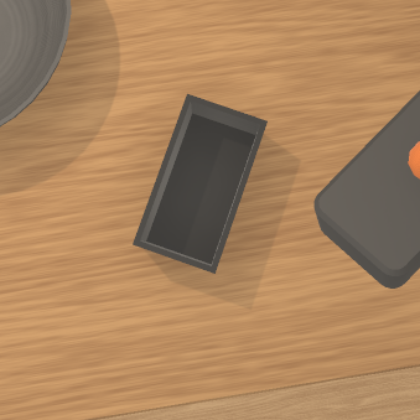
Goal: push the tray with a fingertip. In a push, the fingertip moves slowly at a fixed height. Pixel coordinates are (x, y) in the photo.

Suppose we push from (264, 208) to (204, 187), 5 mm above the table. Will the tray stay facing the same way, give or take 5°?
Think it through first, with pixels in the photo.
In the photo, it goes mostly left.
The center of mass is at (201, 185).
The push's line passes through the center of mass.
Pushing left, through the center of mass, slides it with almost no turn.
Answer: Yes
